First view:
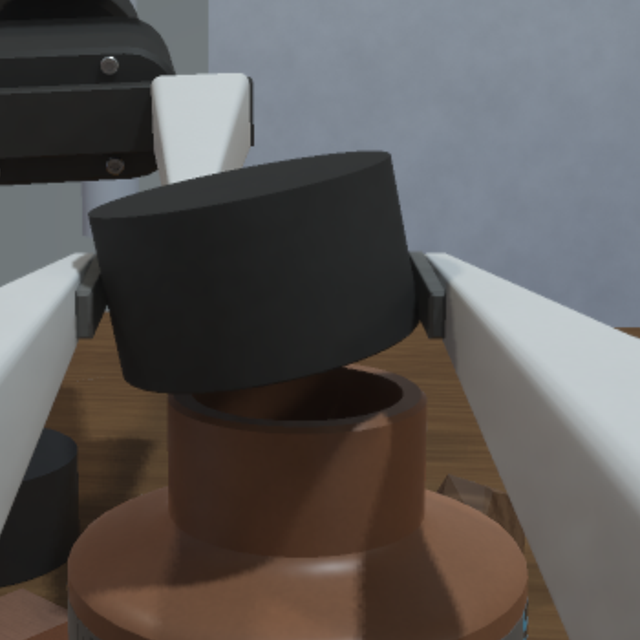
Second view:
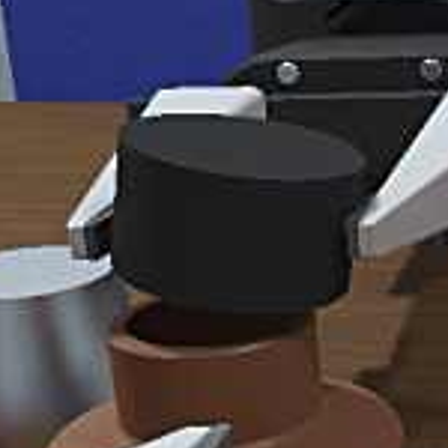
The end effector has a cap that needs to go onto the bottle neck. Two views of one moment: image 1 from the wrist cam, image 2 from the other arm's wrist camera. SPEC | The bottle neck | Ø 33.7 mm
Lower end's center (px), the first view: (271, 344)
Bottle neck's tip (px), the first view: (296, 390)
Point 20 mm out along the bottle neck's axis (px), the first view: (297, 238)
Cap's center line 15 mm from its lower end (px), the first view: (248, 230)
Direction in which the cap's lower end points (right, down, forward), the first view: [0.19, 0.97, 0.13]
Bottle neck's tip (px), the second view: (210, 317)
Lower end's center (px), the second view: (231, 271)
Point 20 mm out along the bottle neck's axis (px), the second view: (197, 196)
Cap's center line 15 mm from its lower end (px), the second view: (240, 182)
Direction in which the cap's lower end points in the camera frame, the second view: [-0.15, 0.91, 0.39]
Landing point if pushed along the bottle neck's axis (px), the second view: (235, 311)
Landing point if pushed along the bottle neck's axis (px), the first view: (271, 396)
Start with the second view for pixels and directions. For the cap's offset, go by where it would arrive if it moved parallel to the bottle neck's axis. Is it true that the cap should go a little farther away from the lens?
No
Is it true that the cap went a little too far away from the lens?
Yes
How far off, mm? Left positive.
-4.1 mm
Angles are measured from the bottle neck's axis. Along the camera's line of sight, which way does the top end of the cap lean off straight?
Toward the camera
